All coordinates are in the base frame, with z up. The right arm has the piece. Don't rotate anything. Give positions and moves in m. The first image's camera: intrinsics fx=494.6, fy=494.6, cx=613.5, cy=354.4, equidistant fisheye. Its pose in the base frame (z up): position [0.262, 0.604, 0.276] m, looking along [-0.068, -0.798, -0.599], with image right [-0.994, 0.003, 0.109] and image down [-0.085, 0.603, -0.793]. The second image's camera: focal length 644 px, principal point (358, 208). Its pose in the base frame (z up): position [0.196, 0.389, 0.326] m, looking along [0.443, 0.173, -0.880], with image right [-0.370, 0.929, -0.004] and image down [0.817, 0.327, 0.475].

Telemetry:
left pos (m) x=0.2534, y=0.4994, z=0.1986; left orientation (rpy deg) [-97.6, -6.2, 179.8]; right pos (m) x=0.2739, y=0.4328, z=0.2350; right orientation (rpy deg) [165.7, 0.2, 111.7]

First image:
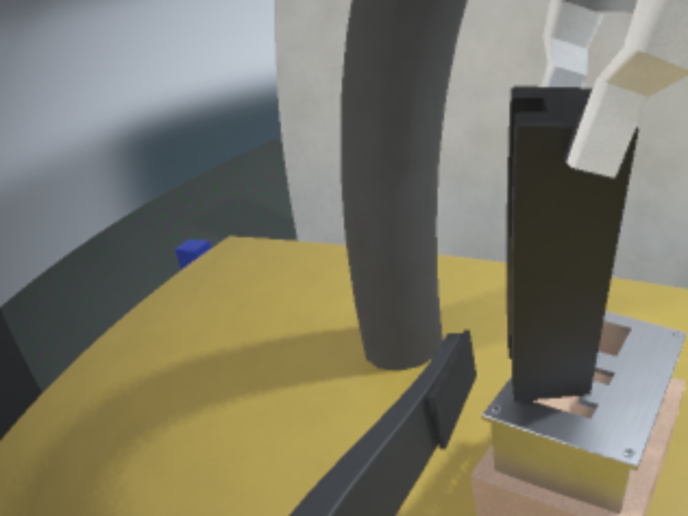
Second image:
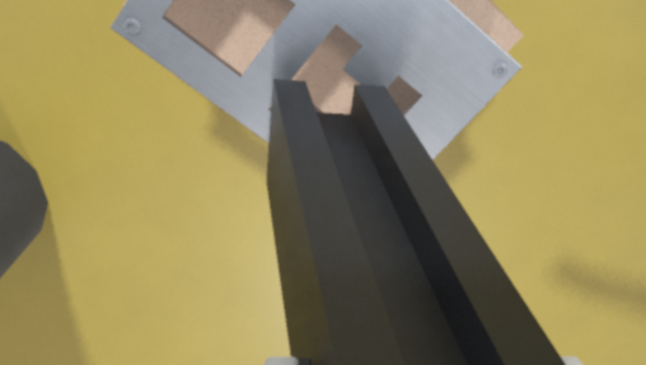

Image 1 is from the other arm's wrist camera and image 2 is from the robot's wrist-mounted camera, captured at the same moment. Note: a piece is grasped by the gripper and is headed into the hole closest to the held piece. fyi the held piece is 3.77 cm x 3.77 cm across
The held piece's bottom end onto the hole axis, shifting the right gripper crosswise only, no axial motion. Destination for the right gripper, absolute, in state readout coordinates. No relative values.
x=0.2624, y=0.4361, z=0.2350
